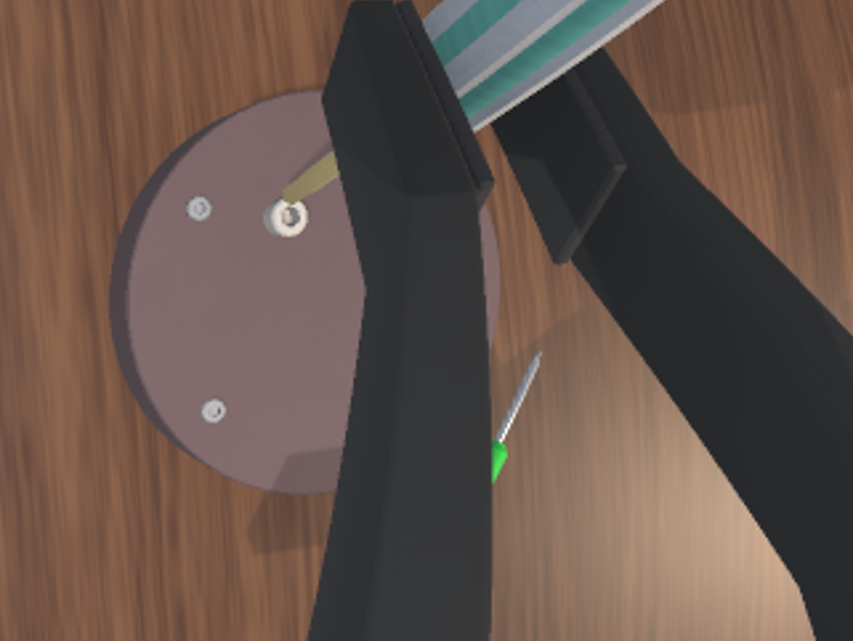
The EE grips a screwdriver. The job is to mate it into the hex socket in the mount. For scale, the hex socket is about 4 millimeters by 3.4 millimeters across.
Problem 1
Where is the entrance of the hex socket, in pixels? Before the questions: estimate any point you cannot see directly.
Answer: (290, 216)
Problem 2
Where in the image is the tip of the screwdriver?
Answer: (291, 195)
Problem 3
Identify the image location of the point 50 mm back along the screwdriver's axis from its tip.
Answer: (409, 107)
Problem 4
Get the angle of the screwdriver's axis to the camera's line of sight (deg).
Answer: 21 degrees
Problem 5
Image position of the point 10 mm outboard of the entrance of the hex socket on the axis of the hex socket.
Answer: (313, 213)
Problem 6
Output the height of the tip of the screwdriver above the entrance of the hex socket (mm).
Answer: 7 mm
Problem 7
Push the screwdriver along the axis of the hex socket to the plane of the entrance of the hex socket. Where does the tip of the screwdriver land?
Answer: (275, 198)
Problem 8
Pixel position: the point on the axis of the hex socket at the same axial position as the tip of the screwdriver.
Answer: (306, 214)
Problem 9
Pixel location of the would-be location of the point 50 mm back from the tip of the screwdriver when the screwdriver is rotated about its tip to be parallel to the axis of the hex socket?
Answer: (440, 165)
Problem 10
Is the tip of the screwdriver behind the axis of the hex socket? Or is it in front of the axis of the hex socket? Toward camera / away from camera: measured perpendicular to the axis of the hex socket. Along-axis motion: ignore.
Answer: In front
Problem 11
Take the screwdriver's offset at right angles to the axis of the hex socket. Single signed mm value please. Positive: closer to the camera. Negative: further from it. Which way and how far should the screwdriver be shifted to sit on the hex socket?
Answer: -2
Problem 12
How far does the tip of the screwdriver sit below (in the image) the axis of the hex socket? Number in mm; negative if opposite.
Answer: -4
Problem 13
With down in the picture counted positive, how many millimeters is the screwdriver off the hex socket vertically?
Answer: -4 mm
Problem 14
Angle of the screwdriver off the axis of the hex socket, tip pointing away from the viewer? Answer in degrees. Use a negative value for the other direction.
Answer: +3
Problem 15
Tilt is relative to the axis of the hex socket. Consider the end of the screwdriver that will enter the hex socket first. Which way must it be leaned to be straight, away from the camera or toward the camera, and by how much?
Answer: Toward the camera, 3°
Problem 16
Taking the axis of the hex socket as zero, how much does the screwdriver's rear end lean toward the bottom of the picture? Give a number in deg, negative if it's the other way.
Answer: -9
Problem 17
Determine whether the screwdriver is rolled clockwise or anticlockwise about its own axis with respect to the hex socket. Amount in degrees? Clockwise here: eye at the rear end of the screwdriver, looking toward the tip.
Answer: Hard to tell from this view: probably between 19 degrees clockwise and 14 degrees anticlockwise. A closer look or another angle would help.
